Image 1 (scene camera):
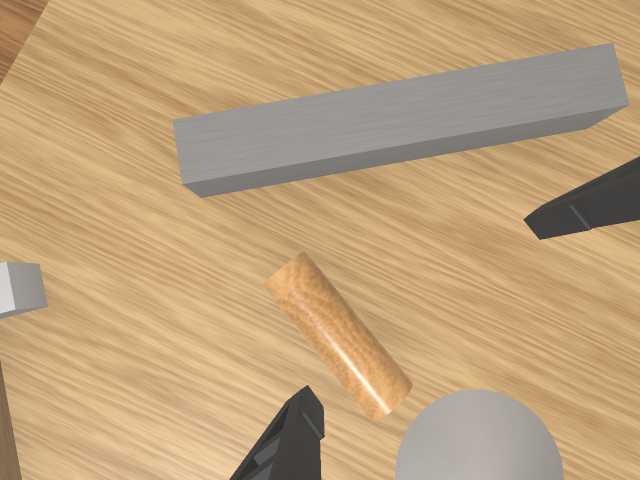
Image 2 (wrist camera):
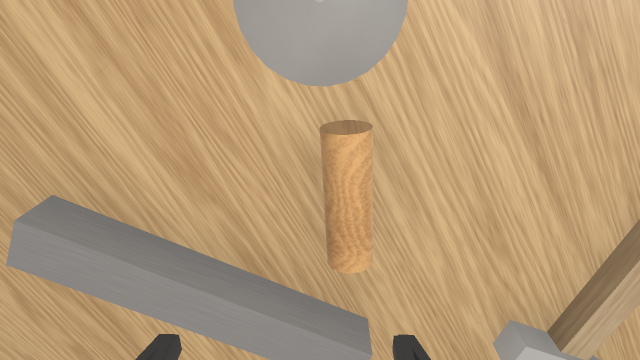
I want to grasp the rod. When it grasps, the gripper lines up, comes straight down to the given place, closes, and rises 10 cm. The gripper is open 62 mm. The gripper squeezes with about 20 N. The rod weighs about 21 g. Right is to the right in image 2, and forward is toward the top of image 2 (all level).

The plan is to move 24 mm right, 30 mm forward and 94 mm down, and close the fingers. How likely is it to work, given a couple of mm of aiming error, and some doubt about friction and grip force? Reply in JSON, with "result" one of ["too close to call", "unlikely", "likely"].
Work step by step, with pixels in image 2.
Open fingertips: [288, 144] and [417, 143]
Their height above the table: 8 mm
Way in: clear.
The fingers overlap it by 16 mm from their tips.
Width at the pads: 24 mm
Once gripped, the pads press on it head-on.
Weight: about 21 g
Center of mass: [348, 198], 27 mm horizontally from the middle of where it's gripped
The pads can hold that.
Answer: {"result": "likely"}

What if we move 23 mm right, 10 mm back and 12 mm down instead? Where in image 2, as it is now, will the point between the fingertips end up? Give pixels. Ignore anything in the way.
[360, 338]

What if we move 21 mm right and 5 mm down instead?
[357, 330]

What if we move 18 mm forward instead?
[284, 291]

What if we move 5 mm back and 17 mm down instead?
[292, 314]

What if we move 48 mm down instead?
[297, 249]
